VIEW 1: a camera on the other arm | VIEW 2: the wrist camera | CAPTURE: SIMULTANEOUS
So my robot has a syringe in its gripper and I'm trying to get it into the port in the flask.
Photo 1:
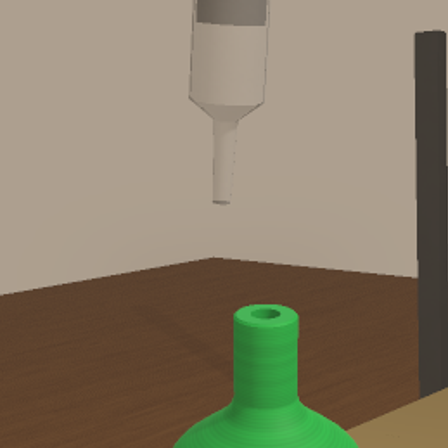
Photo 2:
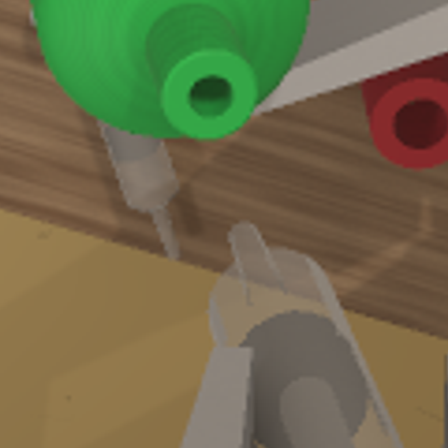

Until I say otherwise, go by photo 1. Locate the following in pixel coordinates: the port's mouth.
(265, 313)
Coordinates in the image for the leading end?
(221, 202)
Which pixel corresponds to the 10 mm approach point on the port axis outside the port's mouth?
(265, 250)
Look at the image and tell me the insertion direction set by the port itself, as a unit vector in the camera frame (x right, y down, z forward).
[0.00, 0.97, 0.24]
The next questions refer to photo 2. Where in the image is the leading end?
(244, 235)
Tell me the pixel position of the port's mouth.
(211, 96)
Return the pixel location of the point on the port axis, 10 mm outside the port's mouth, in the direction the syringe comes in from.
(227, 137)
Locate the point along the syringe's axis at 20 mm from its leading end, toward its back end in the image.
(280, 331)
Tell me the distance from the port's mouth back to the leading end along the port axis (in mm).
17.0
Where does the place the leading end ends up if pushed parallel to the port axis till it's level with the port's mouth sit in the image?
(214, 159)
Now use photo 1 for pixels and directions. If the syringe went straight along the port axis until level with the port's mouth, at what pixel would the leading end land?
(222, 309)
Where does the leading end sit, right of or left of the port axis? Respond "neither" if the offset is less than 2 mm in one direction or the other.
Left
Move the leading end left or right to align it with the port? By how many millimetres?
6.6 mm right
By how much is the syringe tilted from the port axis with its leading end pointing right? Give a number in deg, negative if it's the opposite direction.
-4
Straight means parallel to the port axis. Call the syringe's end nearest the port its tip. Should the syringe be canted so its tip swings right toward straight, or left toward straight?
Right
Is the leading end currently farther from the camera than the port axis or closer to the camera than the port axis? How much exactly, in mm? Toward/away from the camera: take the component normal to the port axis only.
2.3 mm farther
